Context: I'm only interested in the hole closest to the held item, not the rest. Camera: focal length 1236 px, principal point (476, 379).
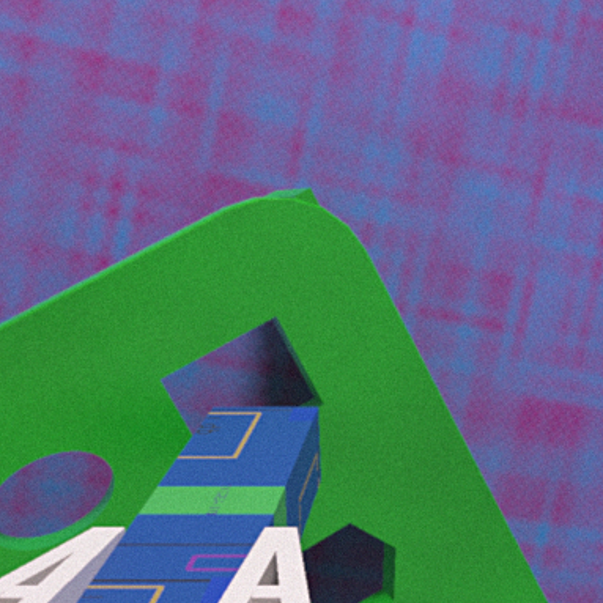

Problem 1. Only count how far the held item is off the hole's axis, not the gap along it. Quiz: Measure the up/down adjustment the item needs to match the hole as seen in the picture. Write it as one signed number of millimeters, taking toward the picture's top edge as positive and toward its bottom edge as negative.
+6 mm
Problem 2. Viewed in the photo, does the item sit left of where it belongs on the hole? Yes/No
No
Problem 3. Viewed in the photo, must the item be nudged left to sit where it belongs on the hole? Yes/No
Yes
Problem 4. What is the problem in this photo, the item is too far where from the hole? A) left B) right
B
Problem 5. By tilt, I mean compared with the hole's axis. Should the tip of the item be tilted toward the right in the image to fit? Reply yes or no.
no
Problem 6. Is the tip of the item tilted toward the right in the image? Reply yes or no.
yes
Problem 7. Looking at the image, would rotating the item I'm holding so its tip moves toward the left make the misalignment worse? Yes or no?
No
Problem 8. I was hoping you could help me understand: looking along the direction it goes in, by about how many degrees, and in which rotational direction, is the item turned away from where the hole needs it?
26° clockwise
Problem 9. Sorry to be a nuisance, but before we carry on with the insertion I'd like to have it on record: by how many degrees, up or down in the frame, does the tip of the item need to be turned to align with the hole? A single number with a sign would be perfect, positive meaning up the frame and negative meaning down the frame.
-8°
